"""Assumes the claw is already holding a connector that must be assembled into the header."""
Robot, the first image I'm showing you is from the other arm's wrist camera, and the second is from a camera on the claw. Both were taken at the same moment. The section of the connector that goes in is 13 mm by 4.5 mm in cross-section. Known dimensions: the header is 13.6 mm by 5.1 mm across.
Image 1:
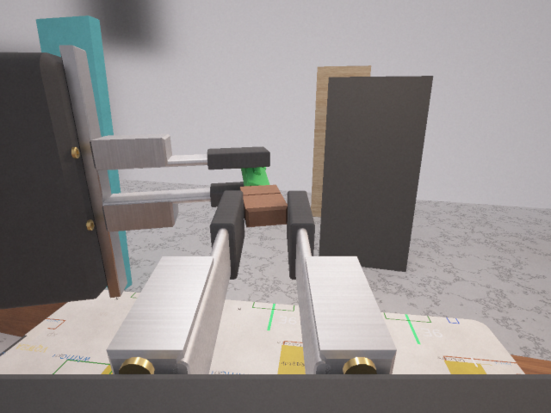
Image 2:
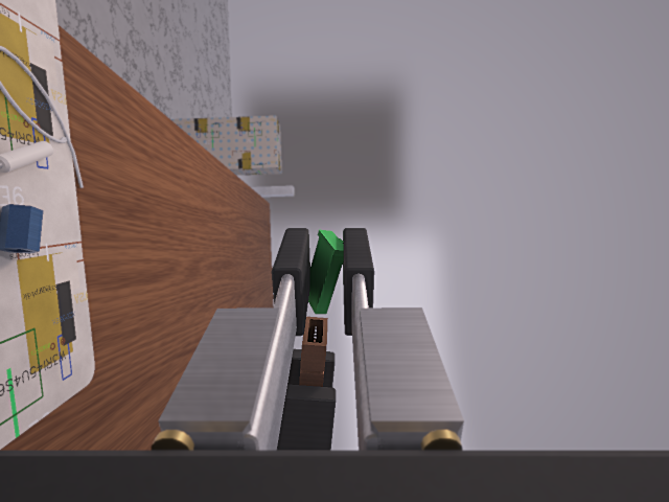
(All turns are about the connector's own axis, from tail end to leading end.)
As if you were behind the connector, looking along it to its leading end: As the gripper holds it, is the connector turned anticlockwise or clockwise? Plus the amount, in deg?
Anticlockwise, 23°
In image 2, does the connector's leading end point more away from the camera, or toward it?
Away
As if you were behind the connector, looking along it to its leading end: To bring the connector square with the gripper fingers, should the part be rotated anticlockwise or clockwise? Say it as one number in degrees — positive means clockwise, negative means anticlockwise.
23
